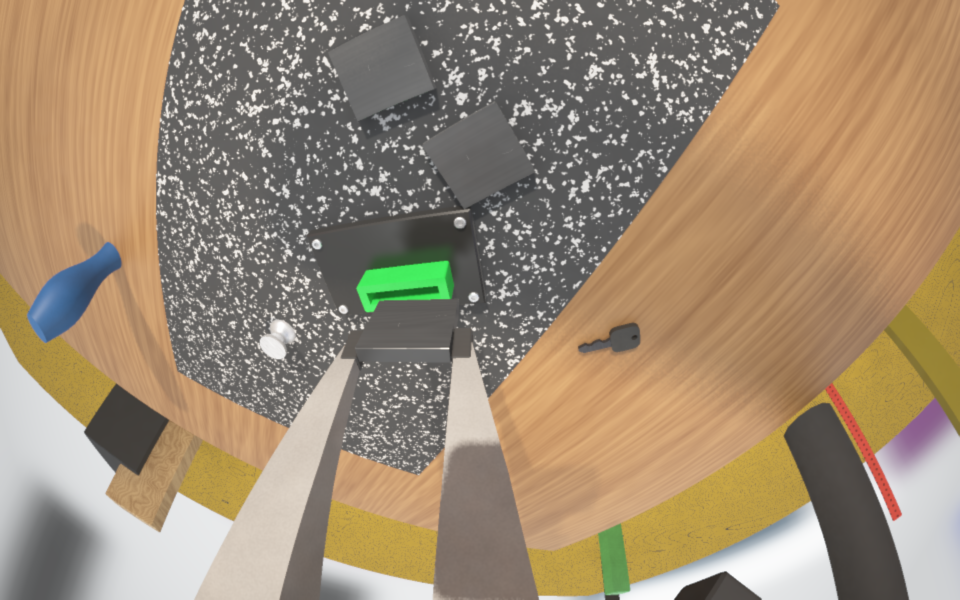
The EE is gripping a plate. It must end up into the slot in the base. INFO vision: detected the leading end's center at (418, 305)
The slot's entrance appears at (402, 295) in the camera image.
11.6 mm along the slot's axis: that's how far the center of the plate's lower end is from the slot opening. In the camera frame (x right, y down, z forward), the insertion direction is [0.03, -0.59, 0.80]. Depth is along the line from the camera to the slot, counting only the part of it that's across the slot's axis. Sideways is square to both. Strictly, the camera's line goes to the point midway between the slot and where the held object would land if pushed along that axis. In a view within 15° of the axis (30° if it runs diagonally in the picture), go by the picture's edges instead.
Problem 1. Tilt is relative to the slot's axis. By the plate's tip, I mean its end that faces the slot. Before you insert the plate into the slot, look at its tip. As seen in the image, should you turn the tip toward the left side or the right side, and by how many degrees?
The left side, 2 degrees
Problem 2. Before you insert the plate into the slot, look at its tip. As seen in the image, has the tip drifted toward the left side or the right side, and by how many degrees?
The right side, 2 degrees
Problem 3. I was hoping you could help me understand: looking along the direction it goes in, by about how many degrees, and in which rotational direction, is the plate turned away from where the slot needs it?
5° clockwise
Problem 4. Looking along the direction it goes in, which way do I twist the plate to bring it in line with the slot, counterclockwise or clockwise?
Twist it 5° counterclockwise.
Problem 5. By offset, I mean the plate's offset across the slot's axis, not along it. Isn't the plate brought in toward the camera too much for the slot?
Yes
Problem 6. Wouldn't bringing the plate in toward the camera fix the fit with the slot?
No
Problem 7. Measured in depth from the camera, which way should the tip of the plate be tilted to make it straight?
Toward the camera
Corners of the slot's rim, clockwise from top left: (366, 293), (437, 285), (440, 298), (370, 304)
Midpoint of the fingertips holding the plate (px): (410, 335)
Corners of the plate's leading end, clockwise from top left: (379, 300), (458, 298), (459, 311), (382, 312)
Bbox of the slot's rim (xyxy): [366, 285, 440, 304]
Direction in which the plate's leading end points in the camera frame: [0.02, -0.51, 0.86]
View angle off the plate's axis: 33°
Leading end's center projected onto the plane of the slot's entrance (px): (423, 290)
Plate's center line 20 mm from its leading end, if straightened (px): (410, 335)
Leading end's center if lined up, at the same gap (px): (397, 310)
